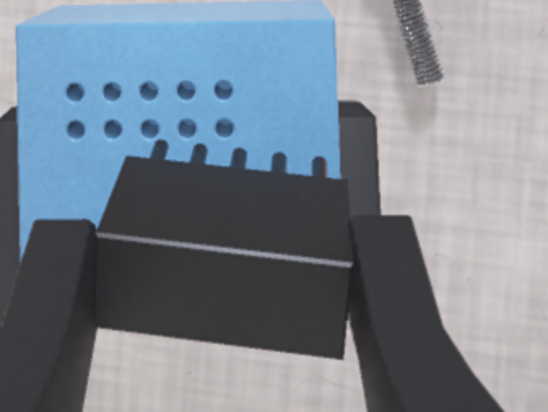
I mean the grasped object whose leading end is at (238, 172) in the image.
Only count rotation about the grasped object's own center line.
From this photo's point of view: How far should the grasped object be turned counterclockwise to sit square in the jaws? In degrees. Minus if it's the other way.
5
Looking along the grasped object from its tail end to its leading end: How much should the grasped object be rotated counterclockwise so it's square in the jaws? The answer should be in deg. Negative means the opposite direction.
5
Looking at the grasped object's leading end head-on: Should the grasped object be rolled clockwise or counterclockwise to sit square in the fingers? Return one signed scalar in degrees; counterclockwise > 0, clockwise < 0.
-5
